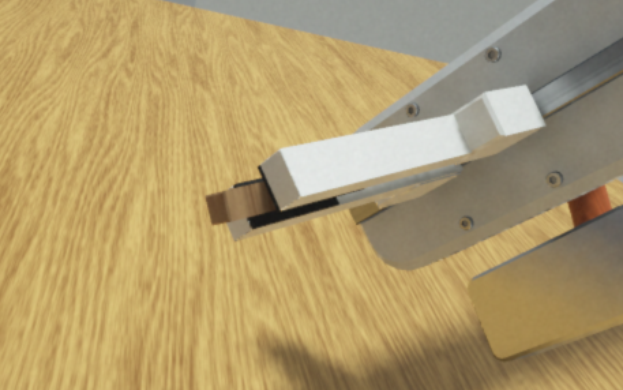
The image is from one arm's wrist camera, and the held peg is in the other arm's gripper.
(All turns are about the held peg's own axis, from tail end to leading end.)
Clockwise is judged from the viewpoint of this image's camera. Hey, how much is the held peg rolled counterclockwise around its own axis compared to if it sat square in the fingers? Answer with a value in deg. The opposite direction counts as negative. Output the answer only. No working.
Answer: -16

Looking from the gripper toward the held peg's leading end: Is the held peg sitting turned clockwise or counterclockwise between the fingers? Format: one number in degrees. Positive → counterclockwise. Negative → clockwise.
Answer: 16
